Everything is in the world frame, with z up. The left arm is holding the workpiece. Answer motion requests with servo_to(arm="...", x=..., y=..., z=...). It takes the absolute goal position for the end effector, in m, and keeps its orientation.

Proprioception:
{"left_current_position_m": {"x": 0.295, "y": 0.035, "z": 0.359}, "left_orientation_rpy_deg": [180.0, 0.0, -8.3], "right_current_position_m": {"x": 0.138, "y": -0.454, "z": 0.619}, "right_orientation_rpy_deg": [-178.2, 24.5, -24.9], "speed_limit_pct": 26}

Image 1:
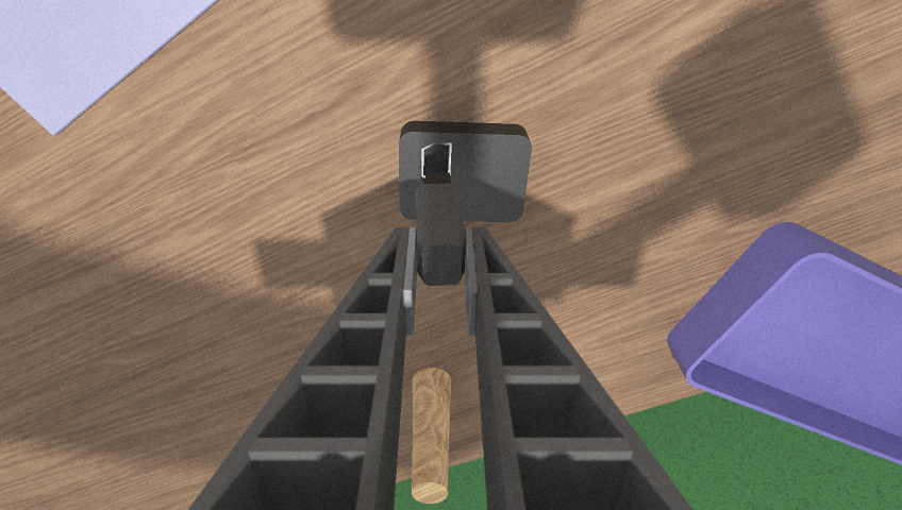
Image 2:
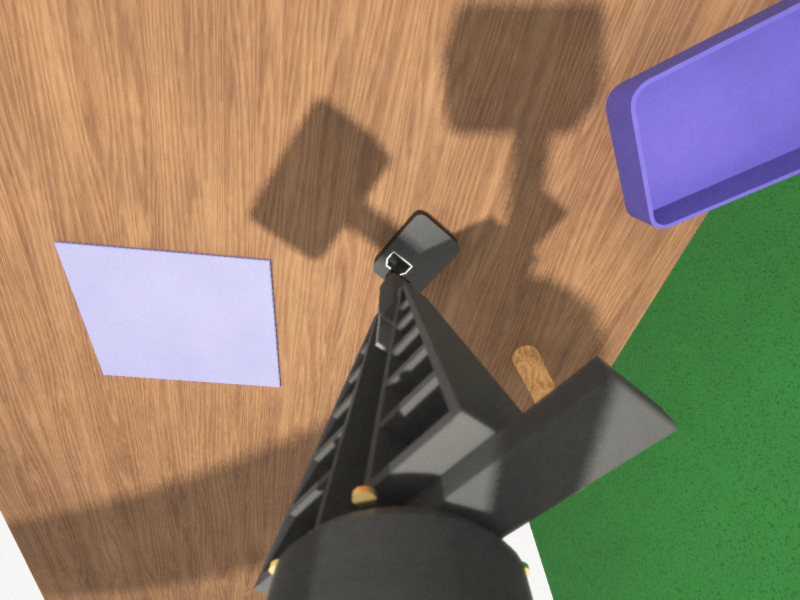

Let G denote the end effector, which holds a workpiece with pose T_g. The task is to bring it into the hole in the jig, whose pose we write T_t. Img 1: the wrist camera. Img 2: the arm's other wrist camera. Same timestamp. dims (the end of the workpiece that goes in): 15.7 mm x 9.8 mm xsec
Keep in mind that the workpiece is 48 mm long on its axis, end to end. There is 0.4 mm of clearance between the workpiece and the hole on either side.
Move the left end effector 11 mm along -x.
servo_to(arm="left", x=0.284, y=0.035, z=0.359)
